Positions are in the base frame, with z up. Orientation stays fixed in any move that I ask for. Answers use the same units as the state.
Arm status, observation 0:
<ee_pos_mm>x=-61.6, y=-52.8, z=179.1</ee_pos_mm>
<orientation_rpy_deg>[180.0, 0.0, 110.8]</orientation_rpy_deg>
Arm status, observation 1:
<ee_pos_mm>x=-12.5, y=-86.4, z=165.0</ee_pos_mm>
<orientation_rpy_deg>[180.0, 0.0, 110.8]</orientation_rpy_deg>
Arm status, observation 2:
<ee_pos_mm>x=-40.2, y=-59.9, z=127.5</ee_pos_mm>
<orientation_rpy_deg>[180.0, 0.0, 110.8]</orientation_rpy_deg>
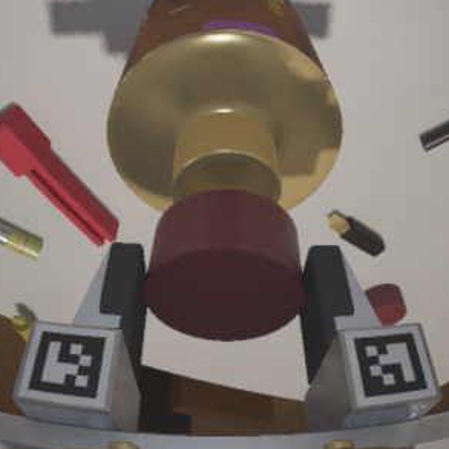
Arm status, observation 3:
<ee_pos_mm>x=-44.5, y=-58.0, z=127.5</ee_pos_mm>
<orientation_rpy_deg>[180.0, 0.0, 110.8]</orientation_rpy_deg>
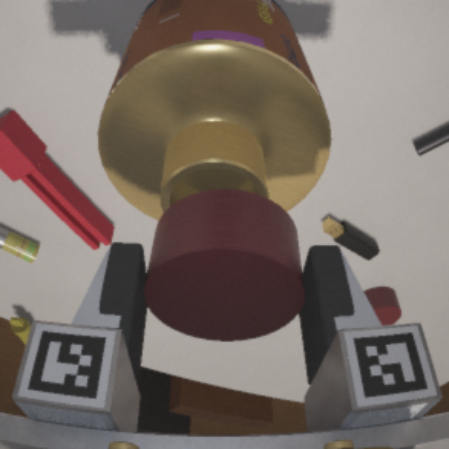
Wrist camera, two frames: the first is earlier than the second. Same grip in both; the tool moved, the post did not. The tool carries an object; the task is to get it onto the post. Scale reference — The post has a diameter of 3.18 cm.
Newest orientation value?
[180.0, 0.0, 110.8]
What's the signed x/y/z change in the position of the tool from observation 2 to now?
x=-4.3, y=1.9, z=0.0
